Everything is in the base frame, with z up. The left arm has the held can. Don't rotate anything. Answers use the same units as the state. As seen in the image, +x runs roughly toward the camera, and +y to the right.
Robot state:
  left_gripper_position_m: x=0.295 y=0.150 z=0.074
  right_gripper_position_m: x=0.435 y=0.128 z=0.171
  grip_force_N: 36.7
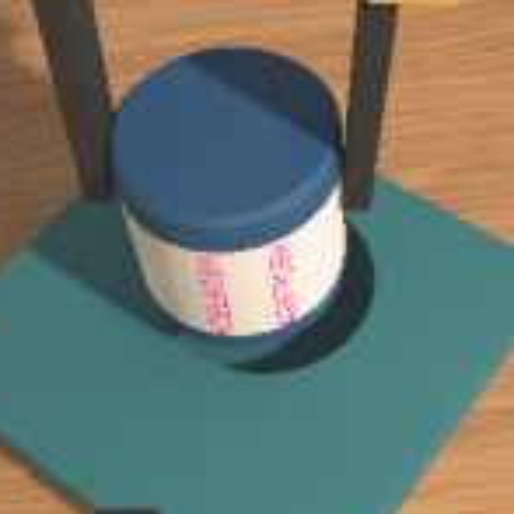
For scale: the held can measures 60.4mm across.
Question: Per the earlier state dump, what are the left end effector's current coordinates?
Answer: x=0.295 y=0.150 z=0.074
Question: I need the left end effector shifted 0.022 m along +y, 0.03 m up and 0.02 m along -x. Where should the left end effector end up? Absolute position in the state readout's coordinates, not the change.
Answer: x=0.275 y=0.172 z=0.104
